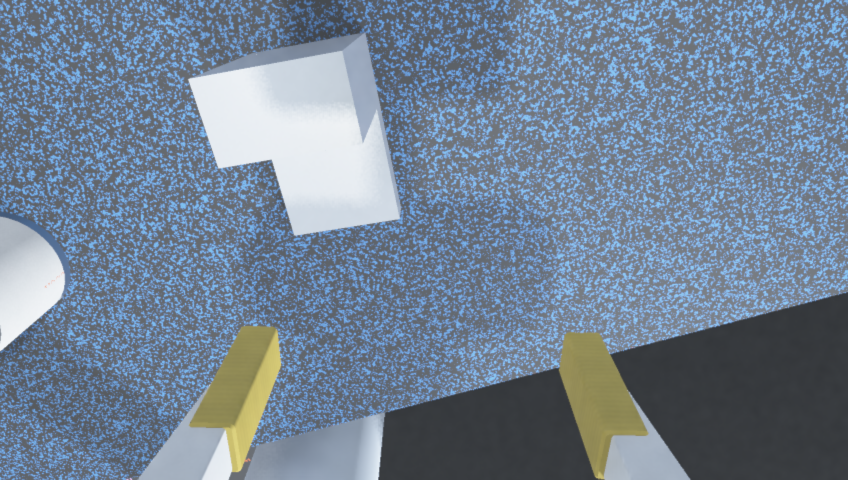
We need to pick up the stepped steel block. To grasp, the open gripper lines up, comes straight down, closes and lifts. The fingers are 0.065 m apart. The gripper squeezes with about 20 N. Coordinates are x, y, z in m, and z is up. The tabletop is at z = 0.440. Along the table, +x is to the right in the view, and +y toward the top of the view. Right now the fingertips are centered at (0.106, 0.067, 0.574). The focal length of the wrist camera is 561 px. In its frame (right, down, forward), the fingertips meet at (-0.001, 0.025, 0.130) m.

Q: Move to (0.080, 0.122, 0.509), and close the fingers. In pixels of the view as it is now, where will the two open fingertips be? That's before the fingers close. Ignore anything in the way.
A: (226, 63) and (446, 67)

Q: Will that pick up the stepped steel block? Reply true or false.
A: false

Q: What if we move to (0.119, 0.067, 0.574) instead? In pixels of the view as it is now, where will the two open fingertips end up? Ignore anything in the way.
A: (339, 347) and (621, 352)

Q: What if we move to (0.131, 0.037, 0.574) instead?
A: (393, 445) and (650, 449)

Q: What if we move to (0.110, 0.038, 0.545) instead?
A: (327, 370) and (544, 374)

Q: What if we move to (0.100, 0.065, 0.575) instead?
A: (254, 357) and (536, 363)

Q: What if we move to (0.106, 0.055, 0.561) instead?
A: (296, 355) and (545, 360)
